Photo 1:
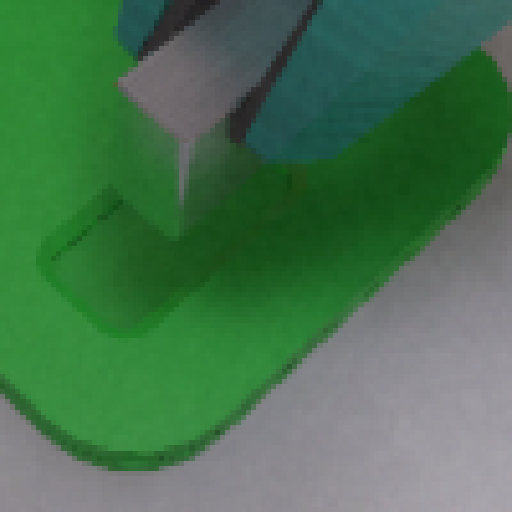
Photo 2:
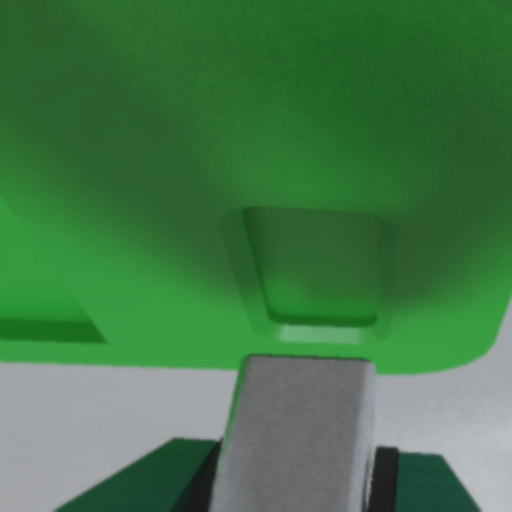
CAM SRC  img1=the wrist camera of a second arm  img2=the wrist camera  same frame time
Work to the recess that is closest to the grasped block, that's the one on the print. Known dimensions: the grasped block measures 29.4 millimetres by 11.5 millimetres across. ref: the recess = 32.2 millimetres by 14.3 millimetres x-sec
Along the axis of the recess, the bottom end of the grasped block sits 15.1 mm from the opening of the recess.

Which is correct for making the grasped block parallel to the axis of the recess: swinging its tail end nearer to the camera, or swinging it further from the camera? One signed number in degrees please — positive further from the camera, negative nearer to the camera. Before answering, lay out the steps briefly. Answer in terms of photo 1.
If it were straight, the grasped block would be seen about 33° from end-on
It's seen about 35° from end-on
Its tail end leans 35 - 33 = 2° further from the camera, so its leading end points nearer to the camera
Final answer: -2

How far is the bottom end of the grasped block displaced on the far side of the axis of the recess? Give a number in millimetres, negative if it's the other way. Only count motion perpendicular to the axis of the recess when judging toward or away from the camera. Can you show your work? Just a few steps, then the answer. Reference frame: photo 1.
Photo 1: leading end at (223, 142), recess at (174, 217)
Photo 2: leading end at (316, 411), recess at (315, 286)
Let g be the gap along the axis, d the offset away from photo 1's camera, and s the offset to the right in photo 1
s ≈ 4.9 mm
In photo 1 it looks 9.5 mm out along the axis: 0.5 g + 0.86 d - 0.02 s = 9.5
In photo 2 it looks 11.8 mm out along the axis: 0.92 g - 0.29 d - 0.28 s = 11.8
Solving: g = 15.1 mm, d = 2.4 mm
Final answer: 2.4
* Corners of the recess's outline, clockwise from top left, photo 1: (43, 258), (220, 109), (301, 176), (124, 332)
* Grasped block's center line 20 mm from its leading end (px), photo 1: (241, 41)
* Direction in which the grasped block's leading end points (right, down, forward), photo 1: [-0.04, 0.56, 0.83]
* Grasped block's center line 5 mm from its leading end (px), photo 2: (308, 467)
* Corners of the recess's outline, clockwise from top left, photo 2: (235, 214), (378, 222), (375, 339), (268, 335)
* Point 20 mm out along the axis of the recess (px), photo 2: (287, 477)
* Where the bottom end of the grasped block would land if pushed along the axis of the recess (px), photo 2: (335, 269)
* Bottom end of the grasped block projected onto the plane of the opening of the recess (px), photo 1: (214, 206)

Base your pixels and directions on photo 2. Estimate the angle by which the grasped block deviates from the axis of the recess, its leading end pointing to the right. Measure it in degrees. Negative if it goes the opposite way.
0

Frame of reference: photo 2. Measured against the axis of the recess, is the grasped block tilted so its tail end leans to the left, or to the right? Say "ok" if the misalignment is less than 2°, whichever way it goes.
ok

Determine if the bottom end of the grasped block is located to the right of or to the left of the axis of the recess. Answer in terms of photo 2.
Right
